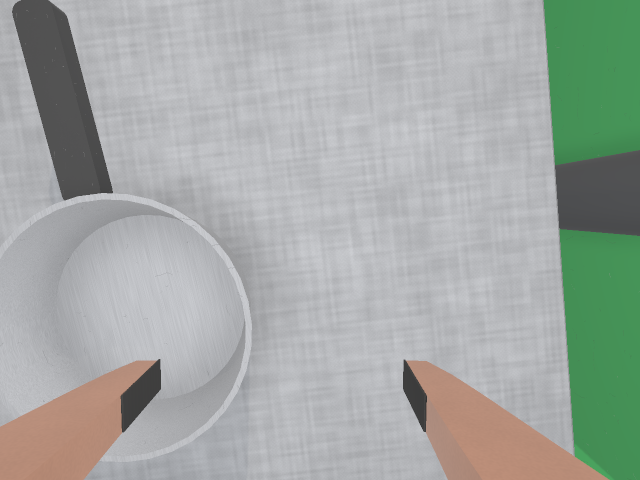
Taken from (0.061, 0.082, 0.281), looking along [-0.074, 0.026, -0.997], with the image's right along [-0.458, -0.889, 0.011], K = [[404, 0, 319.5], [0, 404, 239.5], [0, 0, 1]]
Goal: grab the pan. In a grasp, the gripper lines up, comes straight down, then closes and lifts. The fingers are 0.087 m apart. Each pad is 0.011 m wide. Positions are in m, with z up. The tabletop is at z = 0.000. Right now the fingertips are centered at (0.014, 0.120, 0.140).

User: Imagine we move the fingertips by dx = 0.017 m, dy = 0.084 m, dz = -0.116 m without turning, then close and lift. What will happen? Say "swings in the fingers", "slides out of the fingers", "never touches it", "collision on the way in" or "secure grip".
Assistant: collision on the way in
